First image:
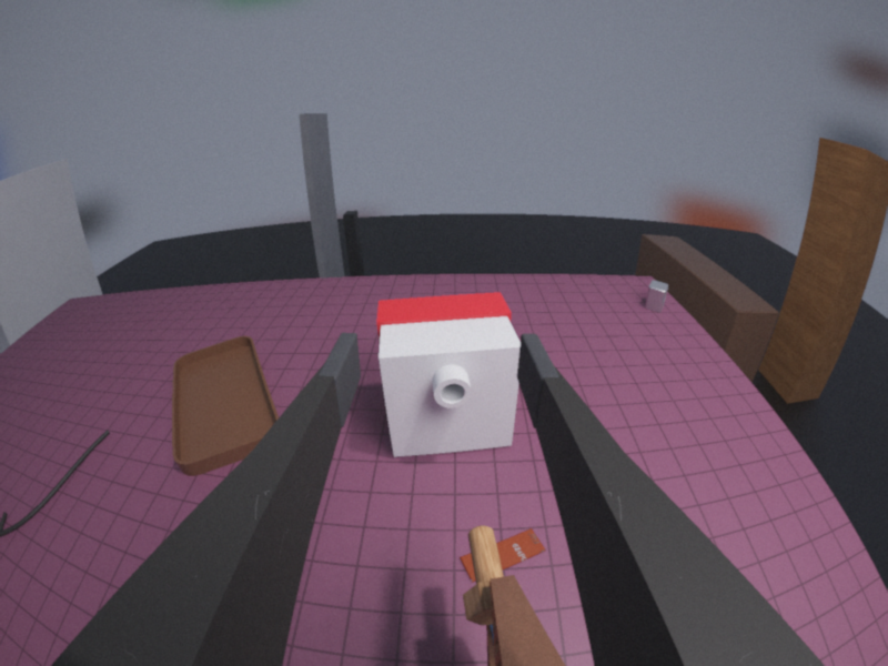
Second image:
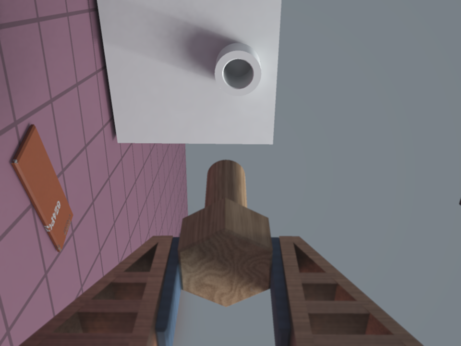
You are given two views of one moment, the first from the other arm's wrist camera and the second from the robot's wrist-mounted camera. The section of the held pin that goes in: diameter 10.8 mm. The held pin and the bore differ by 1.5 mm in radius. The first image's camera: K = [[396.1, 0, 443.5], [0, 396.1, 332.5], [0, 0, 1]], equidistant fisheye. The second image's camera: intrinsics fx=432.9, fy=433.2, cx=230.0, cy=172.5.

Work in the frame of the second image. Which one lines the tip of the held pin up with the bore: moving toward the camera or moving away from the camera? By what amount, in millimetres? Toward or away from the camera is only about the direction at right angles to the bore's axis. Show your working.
The second image: tip at (226, 173), bore at (238, 74)
The first image: tip at (479, 530), bore at (452, 393)
Let g be the gap along the axis, d the offset away from the second image's camera, and s the offset to the right in the second image
s ≈ -3.6 mm
In the second image it looks 27.7 mm out along the axis: 0.31 g + 0.95 d + 0.03 s = 27.7
In the first image it looks 59.2 mm out along the axis: 0.64 g + 0.11 d - 0.76 s = 59.2
Solving: g = 88.1 mm, d = 0.5 mm
Answer: Toward, 0.5 mm
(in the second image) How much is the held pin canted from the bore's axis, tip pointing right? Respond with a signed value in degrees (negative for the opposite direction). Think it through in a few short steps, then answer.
Tip at (226, 173)
30 mm back along its center line: (225, 241)
If it were straight, that would be at (223, 241)
The difference has a component of 2.5 px right
At about 4.4 px/mm, that's 2.5 / 4.4 = 0.6 mm
Its back end leans asin(0.6 / 30) = 1° that way, so its tip points left
Answer: -1
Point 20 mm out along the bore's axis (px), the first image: (457, 417)
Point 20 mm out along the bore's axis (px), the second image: (238, 89)
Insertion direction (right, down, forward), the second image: [0.01, -0.51, 0.86]
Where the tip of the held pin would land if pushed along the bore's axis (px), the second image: (230, 75)
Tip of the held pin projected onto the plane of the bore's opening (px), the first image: (454, 398)
